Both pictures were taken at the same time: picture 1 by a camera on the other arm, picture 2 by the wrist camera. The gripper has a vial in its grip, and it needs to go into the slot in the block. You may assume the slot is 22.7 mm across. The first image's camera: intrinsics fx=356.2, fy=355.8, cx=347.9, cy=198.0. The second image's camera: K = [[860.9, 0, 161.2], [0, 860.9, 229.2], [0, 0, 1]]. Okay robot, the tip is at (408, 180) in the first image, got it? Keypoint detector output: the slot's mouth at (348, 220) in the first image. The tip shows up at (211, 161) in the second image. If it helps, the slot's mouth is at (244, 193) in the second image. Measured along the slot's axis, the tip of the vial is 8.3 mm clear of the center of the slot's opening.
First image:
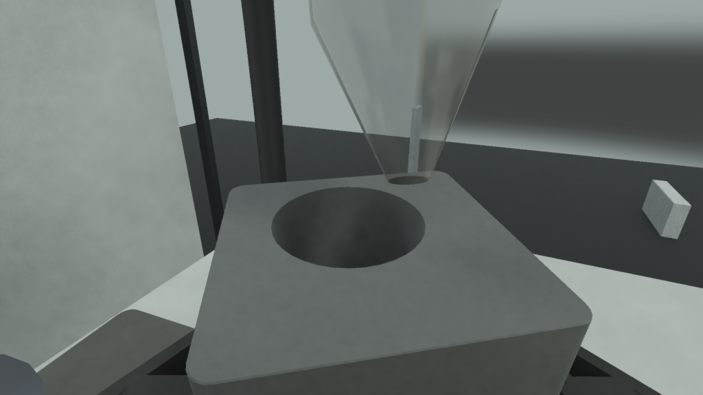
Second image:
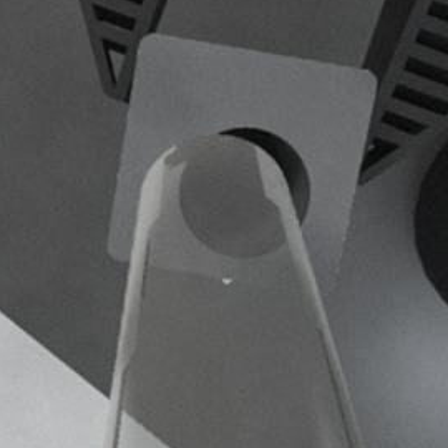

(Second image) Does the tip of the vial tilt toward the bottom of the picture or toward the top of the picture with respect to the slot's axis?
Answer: up
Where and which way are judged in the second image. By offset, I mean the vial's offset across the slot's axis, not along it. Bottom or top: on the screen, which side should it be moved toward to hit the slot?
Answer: bottom
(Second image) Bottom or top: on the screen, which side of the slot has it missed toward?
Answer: top
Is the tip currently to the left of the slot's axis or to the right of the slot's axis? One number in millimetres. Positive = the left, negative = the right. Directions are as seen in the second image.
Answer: 6.0
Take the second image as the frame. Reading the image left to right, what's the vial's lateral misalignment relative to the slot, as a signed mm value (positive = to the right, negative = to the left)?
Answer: -6.0 mm
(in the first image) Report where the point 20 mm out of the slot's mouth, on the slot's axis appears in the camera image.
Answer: (348, 81)
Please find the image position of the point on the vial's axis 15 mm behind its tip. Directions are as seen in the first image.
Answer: (403, 56)
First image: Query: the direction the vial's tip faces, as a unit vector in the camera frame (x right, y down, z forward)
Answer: [0.08, 0.96, 0.25]
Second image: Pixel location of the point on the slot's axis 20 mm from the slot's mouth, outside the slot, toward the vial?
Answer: (253, 211)
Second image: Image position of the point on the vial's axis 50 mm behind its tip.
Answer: (221, 314)
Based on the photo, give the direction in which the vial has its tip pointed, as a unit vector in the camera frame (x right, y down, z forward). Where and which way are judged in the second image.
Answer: [0.03, -0.40, 0.91]
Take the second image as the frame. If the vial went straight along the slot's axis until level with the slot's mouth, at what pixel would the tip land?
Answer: (209, 157)
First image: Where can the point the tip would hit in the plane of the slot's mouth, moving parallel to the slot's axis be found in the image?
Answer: (403, 233)
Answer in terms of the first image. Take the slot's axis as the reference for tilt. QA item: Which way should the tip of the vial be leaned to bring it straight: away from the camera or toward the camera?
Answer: The tip should be leaned 13° away from the camera.
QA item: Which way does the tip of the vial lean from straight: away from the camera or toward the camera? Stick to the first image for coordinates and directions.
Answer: The tip leans 13° toward the camera.
